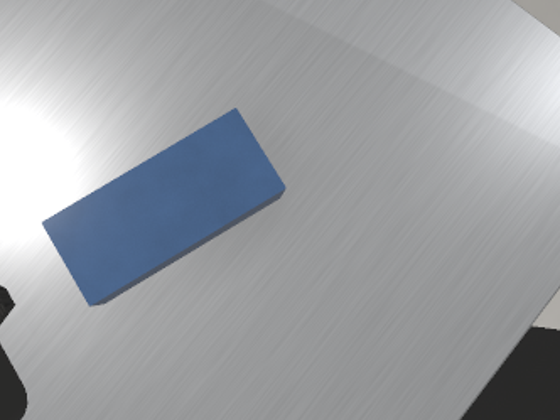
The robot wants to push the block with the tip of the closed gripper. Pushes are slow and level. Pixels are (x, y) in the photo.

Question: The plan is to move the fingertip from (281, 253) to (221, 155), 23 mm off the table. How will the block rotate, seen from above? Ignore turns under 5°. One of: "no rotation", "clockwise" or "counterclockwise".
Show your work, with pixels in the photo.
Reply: In the photo, it goes mostly up.
The center of mass is at (167, 209).
The push's line passes right of the center of mass.
Pushing up, right of the center of mass, turns it counterclockwise.
Answer: counterclockwise
